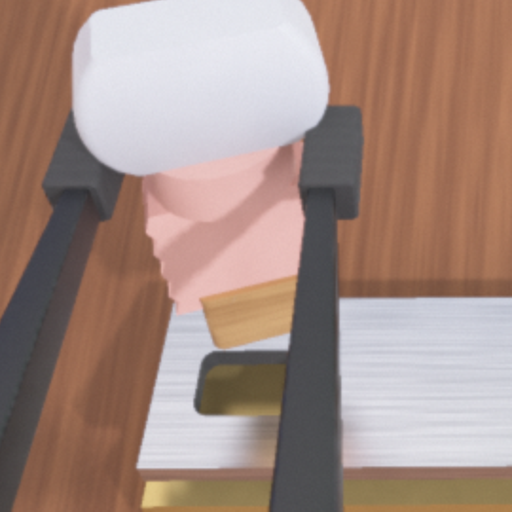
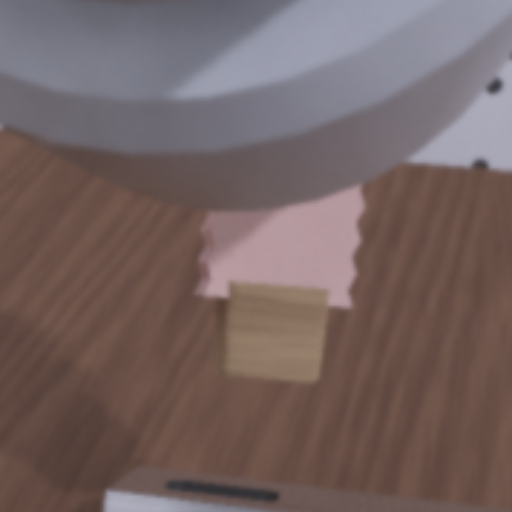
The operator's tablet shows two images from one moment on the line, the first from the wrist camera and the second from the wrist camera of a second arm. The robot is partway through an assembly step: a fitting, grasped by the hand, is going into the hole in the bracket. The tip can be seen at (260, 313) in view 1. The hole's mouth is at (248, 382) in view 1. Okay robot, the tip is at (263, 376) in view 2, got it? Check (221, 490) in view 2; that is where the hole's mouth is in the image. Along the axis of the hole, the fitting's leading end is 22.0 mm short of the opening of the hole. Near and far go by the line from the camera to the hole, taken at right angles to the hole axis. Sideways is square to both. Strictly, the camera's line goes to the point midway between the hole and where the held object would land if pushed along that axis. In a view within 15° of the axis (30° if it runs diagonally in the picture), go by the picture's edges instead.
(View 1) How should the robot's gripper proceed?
Roll the fitting 16° clockwise, as seen from its back end. Move the fitting 5.7 mm left. Then push it straight in.

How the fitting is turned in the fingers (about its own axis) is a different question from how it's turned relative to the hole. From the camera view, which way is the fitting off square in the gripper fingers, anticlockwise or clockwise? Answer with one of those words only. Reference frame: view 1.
anticlockwise

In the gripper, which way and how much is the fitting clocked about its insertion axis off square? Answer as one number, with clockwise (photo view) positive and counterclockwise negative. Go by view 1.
-16°

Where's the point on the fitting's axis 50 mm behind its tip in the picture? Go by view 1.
(217, 141)

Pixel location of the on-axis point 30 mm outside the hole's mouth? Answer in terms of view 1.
(225, 303)

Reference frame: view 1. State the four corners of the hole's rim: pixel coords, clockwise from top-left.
(203, 350), (303, 349), (296, 415), (190, 416)

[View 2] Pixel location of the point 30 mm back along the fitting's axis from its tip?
(281, 214)

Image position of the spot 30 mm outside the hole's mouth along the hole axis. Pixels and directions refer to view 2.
(239, 331)

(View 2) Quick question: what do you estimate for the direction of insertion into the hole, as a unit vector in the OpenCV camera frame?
[-0.08, 0.99, 0.14]

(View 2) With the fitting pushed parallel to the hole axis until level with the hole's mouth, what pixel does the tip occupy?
(250, 491)

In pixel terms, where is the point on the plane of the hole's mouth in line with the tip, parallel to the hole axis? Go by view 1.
(274, 369)

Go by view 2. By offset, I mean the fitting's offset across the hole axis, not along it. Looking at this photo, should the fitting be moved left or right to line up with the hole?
It should be moved left.

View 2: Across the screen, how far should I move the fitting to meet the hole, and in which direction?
5.3 mm to the left
